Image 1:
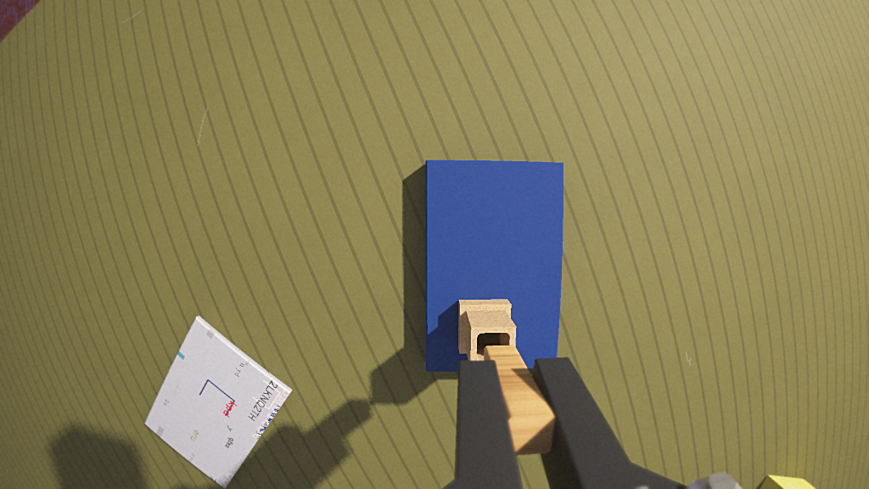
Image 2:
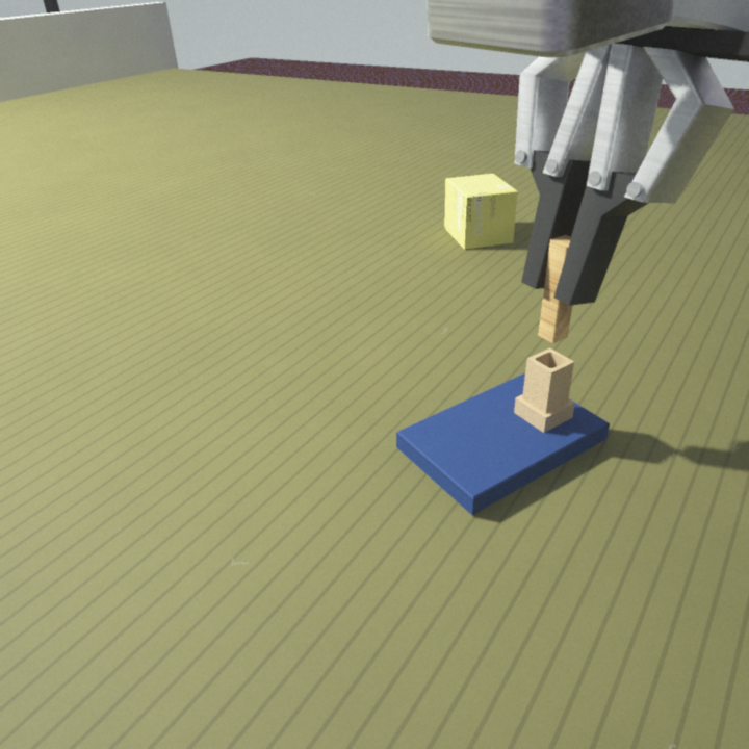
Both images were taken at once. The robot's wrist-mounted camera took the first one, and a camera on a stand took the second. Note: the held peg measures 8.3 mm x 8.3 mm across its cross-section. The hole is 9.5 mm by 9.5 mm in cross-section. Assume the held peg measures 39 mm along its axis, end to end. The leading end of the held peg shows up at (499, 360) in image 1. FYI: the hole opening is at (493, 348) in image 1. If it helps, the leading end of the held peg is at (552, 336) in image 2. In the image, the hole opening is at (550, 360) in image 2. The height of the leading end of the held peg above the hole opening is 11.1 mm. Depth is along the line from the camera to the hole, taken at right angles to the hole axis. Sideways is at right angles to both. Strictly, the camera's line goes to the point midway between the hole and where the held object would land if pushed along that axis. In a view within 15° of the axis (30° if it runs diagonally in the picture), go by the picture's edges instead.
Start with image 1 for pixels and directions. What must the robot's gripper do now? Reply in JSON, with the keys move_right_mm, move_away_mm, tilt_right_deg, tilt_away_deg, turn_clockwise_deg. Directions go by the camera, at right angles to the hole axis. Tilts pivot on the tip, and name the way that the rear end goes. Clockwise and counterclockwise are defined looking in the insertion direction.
{"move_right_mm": -0.3, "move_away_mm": 0.4, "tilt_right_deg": 0, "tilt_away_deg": 0, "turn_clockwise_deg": 0}
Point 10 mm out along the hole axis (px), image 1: (498, 360)
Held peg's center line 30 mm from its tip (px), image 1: (521, 413)
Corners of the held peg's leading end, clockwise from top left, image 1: (484, 345), (515, 345), (514, 374), (483, 375)
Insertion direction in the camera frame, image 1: [0.00, -0.09, 1.00]
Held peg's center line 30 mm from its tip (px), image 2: (563, 264)
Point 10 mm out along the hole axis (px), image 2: (553, 338)
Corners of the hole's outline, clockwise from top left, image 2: (533, 358), (550, 351), (568, 361), (551, 369)
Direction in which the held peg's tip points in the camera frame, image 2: [0.03, 0.83, 0.55]
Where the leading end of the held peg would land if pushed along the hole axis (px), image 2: (549, 360)
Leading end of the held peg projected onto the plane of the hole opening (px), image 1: (493, 346)
